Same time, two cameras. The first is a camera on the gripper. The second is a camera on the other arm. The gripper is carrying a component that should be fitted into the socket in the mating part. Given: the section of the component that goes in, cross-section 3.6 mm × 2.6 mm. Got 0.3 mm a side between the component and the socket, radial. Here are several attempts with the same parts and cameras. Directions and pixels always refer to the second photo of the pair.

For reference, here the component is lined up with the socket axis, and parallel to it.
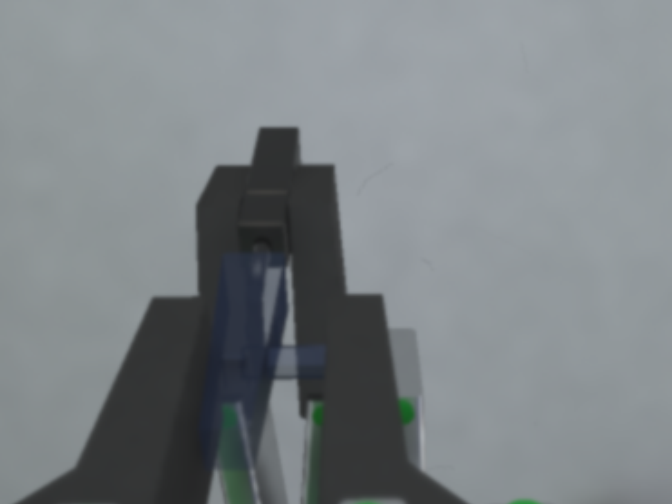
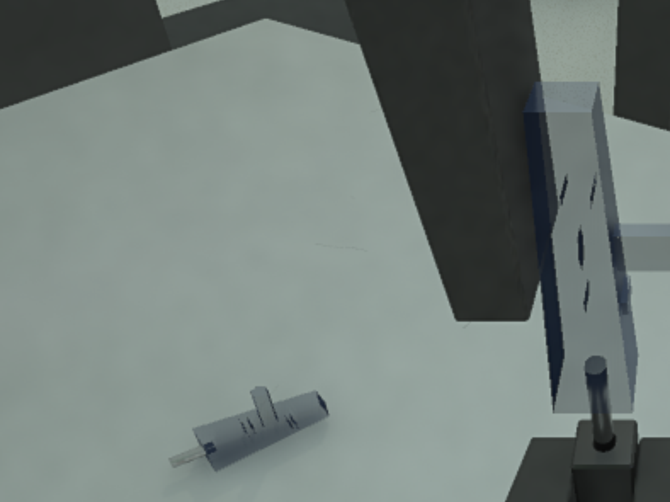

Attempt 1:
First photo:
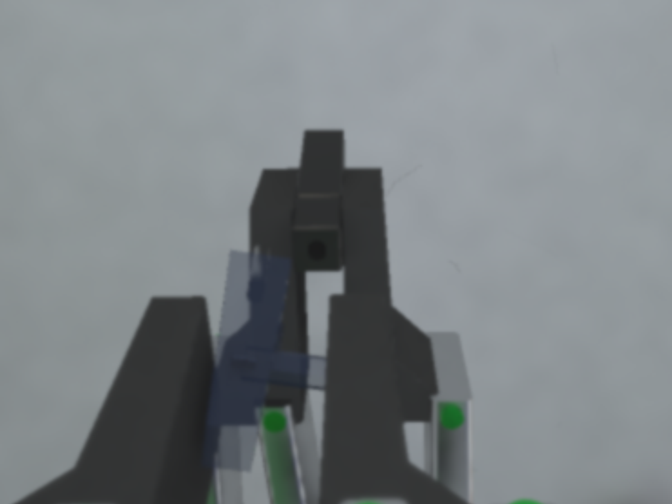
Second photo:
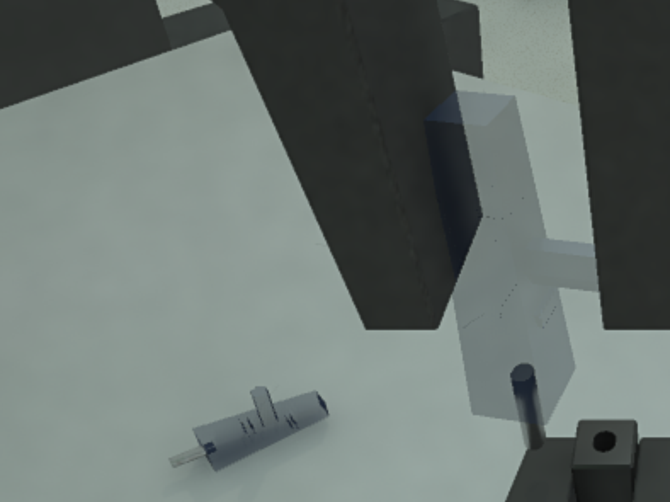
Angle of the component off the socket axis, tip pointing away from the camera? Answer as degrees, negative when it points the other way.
0
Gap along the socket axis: 0 mm

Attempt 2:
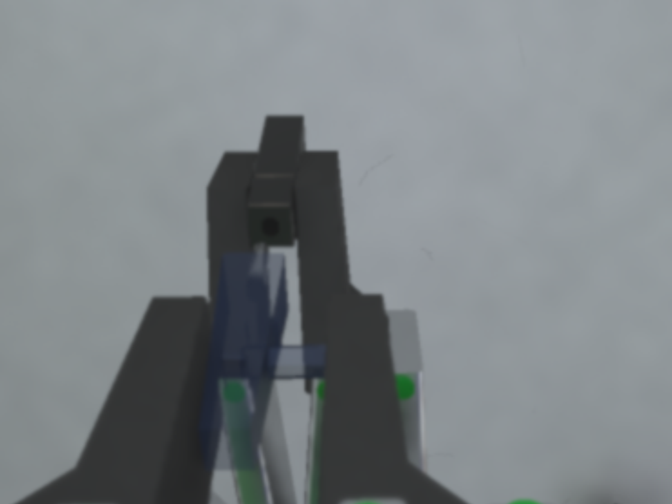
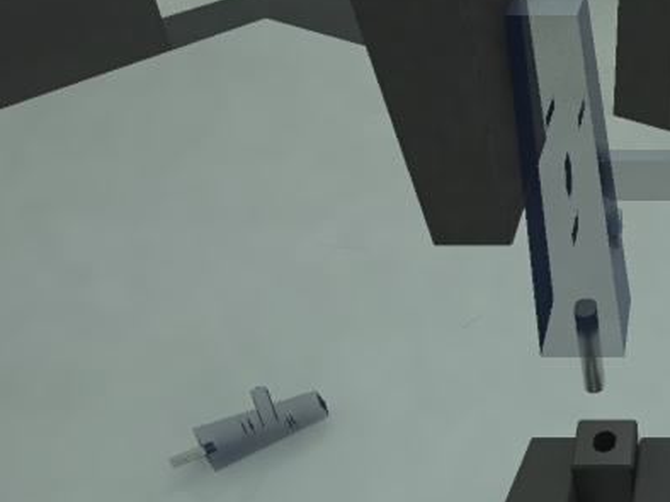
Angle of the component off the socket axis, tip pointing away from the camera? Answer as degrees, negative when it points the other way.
0
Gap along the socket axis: 9 mm
